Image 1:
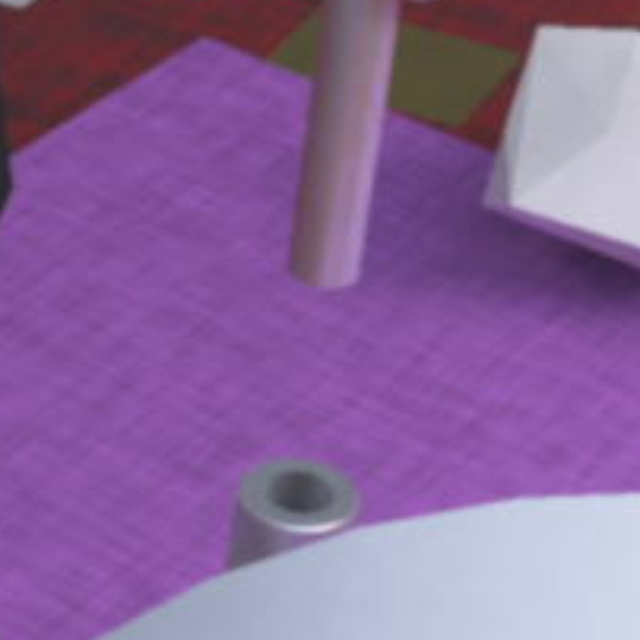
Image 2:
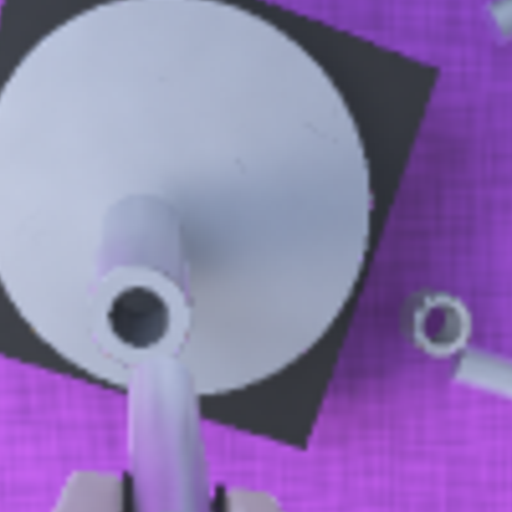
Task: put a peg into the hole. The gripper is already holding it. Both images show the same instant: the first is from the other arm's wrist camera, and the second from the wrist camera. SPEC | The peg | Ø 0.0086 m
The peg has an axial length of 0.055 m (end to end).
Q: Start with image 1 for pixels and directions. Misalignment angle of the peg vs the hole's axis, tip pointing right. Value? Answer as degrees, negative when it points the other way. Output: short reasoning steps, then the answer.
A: Tip at (322, 269)
30 mm back along its center line: (356, 43)
If it were straight, that would be at (360, 45)
The difference has a component of 5.0 px left
At about 8.79 px/mm, that's 5.0 / 8.79 = 0.6 mm
Its rear end leans asin(0.6 / 30) = 1° that way, so its tip points right
=> 1

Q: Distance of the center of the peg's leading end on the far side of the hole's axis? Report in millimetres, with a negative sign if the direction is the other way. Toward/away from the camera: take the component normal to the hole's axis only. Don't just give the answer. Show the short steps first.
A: Image 1: tip at (322, 269), hole at (299, 492)
Image 2: tip at (162, 389), hole at (139, 317)
Let g be the gap along the axis, d the offset away from image 1's camera, and s the offset to the right in image 1
s ≈ -1.7 mm
In image 1 it looks 26.3 mm out along the axis: 0.82 g + 0.57 d = 26.3
In image 2 it looks 3.2 mm across the axis (right is positive): 0.61 d - 0.79 s = 3.2
Solving: g = 30.0 mm, d = 3.0 mm
=> 3.0

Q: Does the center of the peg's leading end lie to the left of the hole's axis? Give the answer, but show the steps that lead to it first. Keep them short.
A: Tip at (322, 269), hole at (299, 492)
Gap along the axis ≈ 30.0 mm
Pushed straight in, it lands at (287, 476)
Its miss has a component of 14.1 px left
Scale that way ≈ 8.12 px/mm
Offset = 14.1 / 8.12 = 1.7 mm
=> yes
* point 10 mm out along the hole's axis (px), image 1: (310, 425)
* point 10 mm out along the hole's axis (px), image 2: (138, 336)
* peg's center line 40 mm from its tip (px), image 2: (171, 499)
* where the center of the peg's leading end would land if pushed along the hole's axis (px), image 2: (161, 328)
